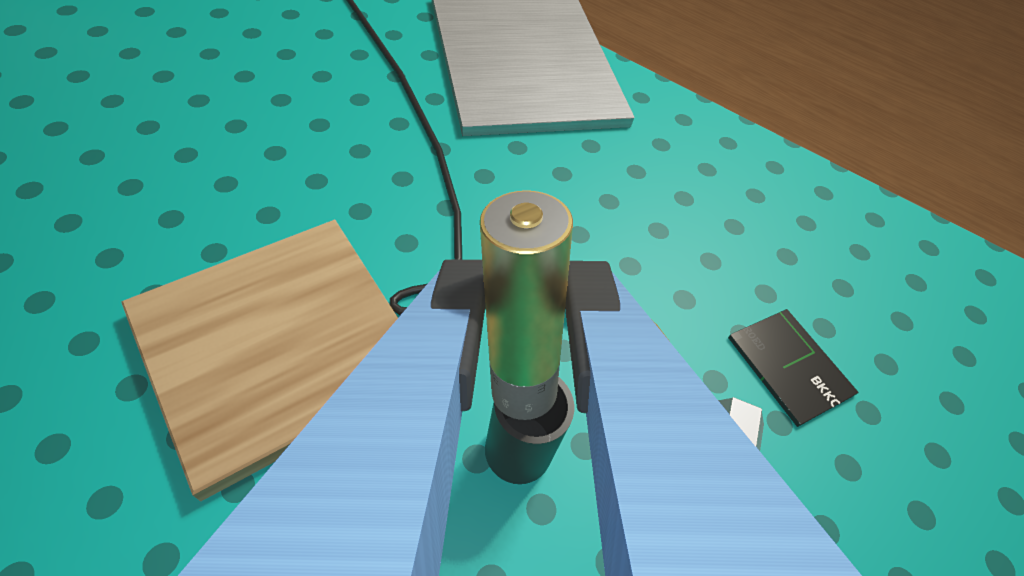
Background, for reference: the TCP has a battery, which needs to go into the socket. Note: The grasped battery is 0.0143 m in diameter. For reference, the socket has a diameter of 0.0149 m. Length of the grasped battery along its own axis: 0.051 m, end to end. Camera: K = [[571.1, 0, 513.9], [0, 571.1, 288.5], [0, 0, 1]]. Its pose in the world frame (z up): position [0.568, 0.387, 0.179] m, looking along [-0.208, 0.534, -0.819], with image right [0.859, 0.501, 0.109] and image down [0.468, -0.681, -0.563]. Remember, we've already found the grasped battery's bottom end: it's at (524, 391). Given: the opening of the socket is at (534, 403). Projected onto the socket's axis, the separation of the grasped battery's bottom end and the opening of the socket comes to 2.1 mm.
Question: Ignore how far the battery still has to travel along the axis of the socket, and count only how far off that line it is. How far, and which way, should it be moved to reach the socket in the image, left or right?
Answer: 3.0 mm right
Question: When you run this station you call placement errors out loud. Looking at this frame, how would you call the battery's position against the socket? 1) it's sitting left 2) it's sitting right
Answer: 1
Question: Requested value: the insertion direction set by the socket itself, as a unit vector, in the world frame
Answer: [0.00, 0.00, -1.00]
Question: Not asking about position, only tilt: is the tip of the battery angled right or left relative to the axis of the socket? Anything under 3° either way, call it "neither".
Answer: right
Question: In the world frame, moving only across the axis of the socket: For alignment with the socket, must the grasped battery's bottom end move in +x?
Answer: yes
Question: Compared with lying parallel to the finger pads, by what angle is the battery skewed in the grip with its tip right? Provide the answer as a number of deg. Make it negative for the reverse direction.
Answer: 0
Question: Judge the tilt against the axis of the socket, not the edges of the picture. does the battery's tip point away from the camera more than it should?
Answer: no
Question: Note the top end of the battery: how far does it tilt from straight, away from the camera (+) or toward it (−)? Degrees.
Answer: 5°
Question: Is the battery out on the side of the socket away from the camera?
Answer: Yes
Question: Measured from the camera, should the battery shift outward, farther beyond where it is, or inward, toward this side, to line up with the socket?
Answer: Inward
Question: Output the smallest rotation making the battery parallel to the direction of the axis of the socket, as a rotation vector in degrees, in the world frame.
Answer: [3, 9, 0]
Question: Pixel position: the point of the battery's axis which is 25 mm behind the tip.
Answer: (525, 320)
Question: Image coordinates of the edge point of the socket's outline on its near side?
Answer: (524, 434)
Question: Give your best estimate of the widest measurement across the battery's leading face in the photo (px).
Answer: 65 px
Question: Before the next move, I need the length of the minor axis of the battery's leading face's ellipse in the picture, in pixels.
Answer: 57 px
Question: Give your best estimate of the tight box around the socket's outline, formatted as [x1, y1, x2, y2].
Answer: [500, 373, 567, 436]
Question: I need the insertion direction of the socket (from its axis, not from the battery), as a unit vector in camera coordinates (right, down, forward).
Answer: [-0.11, 0.56, 0.82]
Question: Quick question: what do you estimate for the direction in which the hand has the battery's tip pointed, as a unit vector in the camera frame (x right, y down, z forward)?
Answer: [0.01, 0.66, 0.75]
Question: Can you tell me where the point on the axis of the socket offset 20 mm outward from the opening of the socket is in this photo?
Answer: (548, 362)
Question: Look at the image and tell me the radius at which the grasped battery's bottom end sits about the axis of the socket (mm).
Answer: 3.2 mm
